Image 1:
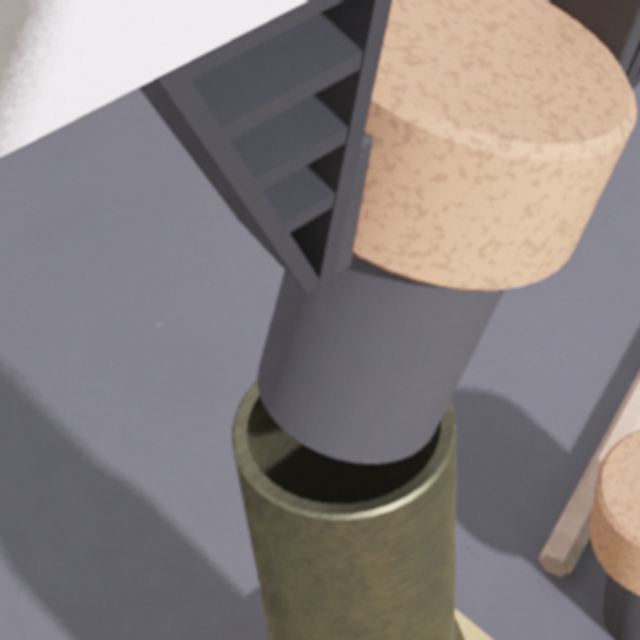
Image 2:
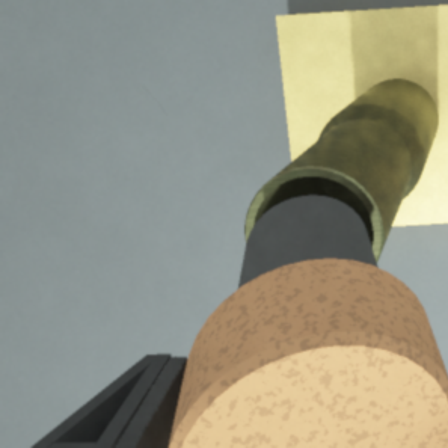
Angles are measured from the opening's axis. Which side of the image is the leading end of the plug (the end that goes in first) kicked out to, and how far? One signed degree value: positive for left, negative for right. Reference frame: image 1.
19°

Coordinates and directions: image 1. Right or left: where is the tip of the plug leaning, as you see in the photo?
left

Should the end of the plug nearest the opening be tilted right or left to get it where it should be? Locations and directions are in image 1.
right

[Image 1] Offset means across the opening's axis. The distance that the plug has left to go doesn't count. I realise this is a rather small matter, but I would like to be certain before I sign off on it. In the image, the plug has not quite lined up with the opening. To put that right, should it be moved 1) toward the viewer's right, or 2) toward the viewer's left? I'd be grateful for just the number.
2

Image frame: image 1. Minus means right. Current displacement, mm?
-0.9 mm

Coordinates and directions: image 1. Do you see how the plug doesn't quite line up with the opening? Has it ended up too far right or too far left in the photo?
It's ended up too far right.

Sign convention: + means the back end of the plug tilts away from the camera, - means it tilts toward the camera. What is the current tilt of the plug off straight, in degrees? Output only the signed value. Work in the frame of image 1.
+4
